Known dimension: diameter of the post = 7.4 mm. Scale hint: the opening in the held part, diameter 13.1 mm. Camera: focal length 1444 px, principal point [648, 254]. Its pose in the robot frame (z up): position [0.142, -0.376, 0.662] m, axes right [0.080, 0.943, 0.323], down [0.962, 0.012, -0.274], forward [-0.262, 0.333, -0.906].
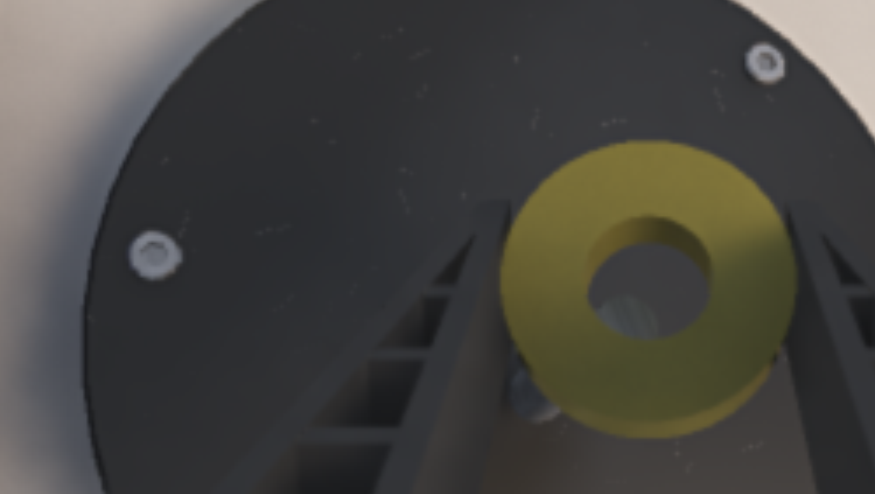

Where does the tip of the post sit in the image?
[626, 328]

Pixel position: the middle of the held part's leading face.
[648, 301]

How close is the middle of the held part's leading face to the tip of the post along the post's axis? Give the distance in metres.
0.0073 m

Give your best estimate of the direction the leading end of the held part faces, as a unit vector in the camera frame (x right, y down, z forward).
[0.00, 0.33, 0.94]

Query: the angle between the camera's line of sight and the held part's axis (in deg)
18 degrees

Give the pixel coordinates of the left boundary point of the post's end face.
[594, 325]

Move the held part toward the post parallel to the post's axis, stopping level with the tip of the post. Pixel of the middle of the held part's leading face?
[627, 317]

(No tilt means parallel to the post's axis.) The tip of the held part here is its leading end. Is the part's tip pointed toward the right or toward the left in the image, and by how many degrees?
Toward the right, 19°

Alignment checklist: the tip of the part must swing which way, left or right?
left

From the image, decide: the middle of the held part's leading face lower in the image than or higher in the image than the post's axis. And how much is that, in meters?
higher, 0.0012 m

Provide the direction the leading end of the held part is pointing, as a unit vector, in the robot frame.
[0.07, 0.32, -0.95]

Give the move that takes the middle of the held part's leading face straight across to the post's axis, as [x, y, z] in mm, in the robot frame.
[1.2, -0.2, 0.0]

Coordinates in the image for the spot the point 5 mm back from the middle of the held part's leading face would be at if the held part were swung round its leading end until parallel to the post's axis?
[664, 289]

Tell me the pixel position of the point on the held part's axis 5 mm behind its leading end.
[648, 286]

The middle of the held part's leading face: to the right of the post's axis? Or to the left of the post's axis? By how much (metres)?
right, 0.0001 m

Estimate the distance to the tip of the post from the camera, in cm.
16.0 cm

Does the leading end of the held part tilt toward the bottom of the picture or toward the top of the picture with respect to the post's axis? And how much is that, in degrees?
down, 3 degrees

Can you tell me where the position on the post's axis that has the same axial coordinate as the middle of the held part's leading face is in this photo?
[647, 312]
